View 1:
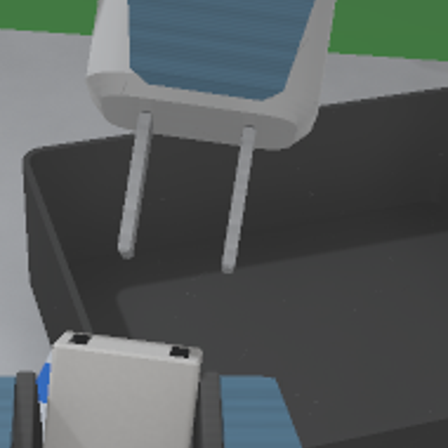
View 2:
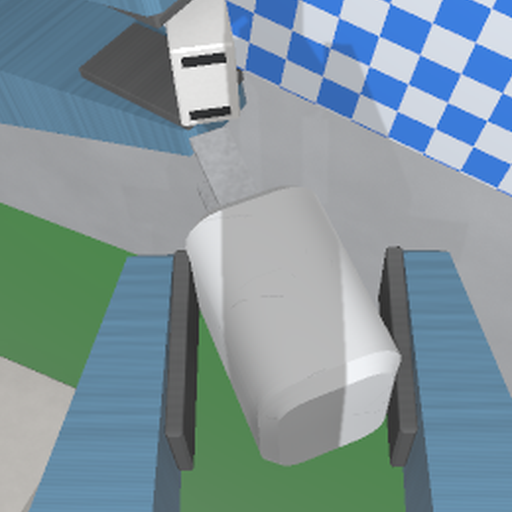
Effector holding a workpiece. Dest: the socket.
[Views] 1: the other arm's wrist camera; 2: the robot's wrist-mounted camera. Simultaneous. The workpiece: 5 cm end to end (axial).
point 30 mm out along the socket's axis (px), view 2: (233, 235)
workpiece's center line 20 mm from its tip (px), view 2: (255, 253)
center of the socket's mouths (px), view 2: (207, 87)
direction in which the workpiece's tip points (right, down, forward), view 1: [-0.16, 0.99, -0.01]
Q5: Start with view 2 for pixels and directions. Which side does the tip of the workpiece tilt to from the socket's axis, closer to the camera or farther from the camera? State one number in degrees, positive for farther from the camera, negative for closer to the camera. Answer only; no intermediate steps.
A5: -2
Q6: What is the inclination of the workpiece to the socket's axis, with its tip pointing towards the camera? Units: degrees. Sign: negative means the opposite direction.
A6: 2
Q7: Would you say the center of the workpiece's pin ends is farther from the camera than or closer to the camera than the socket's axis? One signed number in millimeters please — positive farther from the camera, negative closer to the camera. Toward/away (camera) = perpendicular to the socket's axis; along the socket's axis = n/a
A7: 4.5
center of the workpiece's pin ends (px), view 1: (175, 263)
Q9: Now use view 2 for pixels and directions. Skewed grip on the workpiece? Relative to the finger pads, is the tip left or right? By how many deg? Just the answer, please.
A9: 22° left
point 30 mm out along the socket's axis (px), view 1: (158, 102)
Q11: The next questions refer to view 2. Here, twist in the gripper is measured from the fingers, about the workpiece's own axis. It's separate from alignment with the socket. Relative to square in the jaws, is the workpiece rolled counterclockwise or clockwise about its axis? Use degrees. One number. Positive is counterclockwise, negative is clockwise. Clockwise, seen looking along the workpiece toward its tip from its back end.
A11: 0
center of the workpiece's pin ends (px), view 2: (210, 157)
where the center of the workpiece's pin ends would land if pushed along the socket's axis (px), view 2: (202, 107)
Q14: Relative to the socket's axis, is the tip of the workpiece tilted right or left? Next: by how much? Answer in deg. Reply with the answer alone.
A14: 13° left
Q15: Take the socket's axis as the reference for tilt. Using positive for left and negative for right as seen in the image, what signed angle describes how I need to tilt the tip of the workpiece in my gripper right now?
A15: -13°
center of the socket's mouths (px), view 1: (129, 345)
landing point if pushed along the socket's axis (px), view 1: (164, 351)
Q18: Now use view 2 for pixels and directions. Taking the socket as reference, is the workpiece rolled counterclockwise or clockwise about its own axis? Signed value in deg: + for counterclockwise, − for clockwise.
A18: 0
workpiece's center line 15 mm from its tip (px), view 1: (194, 142)
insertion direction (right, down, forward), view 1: [-0.11, 0.97, 0.20]
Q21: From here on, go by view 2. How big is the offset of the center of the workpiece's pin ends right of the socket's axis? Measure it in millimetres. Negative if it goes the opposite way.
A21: -1.4
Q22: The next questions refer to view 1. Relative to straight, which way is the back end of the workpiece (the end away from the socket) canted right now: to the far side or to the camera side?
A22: Far side
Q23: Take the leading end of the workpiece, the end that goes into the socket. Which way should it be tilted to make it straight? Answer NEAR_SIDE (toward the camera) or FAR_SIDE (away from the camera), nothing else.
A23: FAR_SIDE
